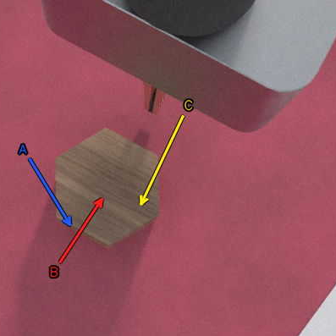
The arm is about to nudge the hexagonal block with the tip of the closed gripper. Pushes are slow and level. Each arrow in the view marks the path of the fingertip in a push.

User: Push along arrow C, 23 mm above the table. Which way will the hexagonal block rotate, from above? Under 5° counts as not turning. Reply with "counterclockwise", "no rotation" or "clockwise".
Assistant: clockwise
